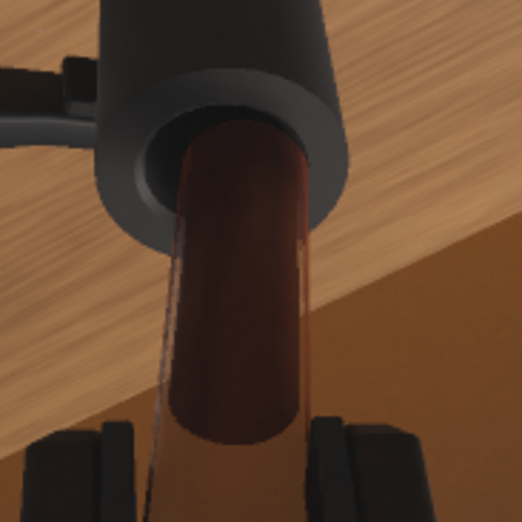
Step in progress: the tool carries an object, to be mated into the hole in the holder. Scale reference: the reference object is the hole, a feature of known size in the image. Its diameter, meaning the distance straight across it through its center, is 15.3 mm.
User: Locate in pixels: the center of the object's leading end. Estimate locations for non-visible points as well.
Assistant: [244, 166]
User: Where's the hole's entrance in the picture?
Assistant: [221, 172]
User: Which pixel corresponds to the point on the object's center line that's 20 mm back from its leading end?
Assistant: [237, 313]
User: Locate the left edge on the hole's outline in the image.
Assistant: [143, 179]
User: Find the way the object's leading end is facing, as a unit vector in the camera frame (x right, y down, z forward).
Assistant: [0.07, -0.65, 0.76]
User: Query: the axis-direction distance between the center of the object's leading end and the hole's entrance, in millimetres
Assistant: 3.1 mm
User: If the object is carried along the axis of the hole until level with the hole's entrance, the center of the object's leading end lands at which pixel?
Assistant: [242, 145]
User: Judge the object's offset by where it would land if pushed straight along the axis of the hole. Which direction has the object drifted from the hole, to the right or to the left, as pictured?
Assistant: It has drifted to the right.
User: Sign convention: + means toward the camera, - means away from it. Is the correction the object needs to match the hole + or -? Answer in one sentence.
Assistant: The correction is -.
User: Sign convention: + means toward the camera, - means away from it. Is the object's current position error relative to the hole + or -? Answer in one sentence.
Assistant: The error is +.
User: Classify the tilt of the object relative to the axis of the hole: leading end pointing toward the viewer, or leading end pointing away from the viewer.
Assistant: away
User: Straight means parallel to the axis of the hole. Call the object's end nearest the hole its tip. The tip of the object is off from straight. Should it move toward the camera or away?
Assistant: toward
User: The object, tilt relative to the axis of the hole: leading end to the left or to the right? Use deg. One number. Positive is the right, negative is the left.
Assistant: 5
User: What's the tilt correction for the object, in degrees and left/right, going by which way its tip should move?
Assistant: 5° left
